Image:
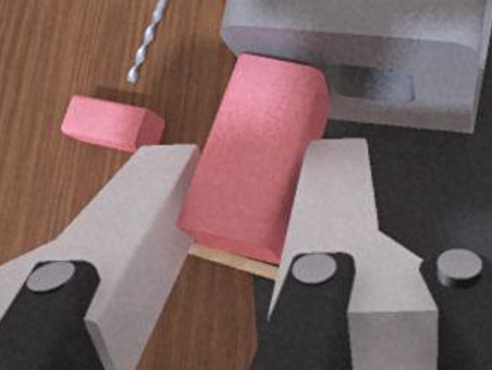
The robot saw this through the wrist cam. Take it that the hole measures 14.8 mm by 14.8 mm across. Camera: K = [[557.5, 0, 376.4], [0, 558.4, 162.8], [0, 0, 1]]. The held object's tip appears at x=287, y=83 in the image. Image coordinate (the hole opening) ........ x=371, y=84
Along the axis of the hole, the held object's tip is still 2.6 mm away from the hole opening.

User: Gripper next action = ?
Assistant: Swing the held object's tail end 6.4 deg right and 6.0 deg away from the camera, pivoting on its leading end. Turn it 3.6 deg counterclockwise, as seen from its tail end. Move the held object 14 mm right. Then slide it straight in.
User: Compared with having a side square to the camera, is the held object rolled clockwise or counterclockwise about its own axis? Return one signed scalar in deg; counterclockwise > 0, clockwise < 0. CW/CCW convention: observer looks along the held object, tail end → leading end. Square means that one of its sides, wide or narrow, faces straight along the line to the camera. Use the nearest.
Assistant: 18.7
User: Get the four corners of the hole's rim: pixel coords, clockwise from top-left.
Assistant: x=321, y=62, x=411, y=70, x=415, y=103, x=337, y=96
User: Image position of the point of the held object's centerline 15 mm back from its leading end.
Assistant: x=259, y=163
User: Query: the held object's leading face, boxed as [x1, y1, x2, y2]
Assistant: [235, 51, 332, 110]
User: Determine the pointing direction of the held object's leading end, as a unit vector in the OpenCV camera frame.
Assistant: [0.23, -0.91, 0.34]
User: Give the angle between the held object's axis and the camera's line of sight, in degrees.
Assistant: 64.9
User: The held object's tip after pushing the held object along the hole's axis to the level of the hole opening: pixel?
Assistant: x=289, y=68
